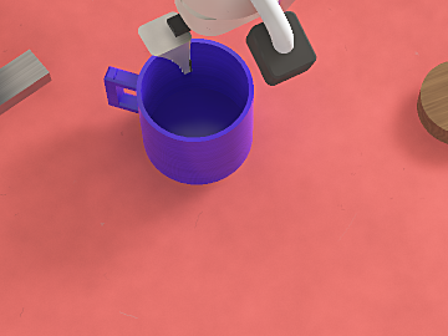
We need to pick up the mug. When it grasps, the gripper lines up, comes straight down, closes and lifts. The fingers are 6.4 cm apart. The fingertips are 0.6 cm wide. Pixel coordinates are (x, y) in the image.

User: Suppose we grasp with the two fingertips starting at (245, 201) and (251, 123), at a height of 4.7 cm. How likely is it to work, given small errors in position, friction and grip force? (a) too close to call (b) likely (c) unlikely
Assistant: c
